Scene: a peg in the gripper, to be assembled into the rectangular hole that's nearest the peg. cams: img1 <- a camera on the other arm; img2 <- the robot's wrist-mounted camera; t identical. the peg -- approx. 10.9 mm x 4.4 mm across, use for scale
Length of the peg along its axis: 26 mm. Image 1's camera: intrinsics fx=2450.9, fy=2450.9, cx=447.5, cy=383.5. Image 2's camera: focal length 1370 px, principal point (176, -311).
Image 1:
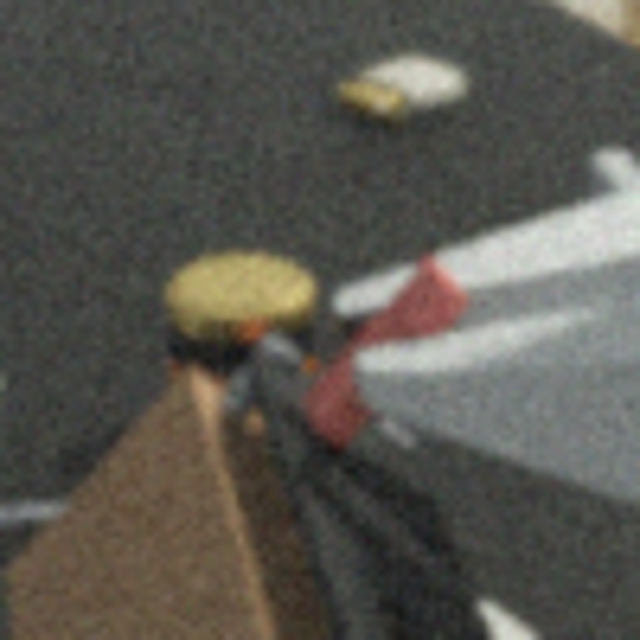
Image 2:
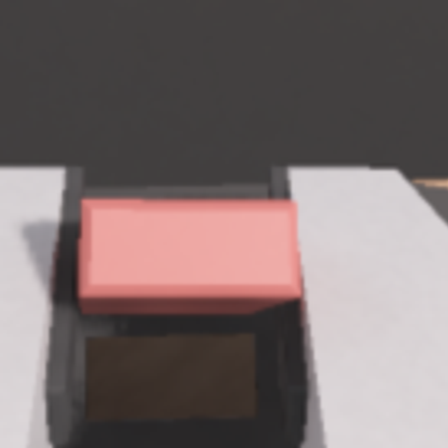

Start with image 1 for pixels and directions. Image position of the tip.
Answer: (321, 426)
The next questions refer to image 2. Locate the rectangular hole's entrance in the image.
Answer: (170, 376)
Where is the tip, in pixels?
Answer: (164, 277)
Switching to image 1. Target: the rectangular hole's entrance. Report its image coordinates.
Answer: (341, 463)
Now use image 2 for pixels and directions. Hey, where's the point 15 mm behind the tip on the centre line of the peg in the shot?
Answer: (178, 261)
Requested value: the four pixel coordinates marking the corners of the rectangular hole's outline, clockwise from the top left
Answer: (84, 337), (255, 333), (259, 417), (84, 421)
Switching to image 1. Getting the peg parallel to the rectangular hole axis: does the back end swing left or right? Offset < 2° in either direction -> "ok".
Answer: ok
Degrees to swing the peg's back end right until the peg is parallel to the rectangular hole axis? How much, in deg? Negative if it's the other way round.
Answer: 1
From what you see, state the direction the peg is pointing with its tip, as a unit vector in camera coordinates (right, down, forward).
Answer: [-0.65, 0.75, 0.14]
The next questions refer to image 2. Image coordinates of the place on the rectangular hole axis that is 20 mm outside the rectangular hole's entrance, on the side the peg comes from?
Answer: (171, 380)
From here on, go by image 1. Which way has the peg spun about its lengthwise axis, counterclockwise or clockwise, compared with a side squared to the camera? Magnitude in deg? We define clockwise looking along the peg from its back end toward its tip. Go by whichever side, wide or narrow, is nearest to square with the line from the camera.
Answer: Hard to tell from this view: probably between 4° counterclockwise and 40° counterclockwise. I'd look again from closer, or from another side.
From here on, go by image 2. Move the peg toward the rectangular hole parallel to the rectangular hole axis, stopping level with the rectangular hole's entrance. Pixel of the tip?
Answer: (164, 279)
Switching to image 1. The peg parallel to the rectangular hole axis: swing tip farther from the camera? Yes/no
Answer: Yes
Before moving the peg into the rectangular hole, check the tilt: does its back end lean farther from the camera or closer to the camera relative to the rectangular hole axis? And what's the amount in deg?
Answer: 3° farther
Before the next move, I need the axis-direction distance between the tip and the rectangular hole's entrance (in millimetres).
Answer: 2.5
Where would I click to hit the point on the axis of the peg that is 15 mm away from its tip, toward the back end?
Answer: (395, 340)
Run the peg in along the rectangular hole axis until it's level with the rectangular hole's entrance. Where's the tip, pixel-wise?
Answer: (308, 439)
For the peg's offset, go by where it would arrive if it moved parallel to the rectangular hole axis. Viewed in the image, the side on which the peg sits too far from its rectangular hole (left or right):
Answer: Left
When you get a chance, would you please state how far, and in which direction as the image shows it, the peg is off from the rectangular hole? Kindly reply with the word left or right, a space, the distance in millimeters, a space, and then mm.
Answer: left 5.3 mm
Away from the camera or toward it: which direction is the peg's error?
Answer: Toward the camera.
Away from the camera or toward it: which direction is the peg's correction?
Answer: Away from the camera.
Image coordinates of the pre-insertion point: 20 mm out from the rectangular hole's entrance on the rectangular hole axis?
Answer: (441, 353)
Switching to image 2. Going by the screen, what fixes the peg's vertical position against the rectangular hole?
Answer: Bring it lower
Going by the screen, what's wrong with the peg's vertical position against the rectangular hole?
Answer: It's high
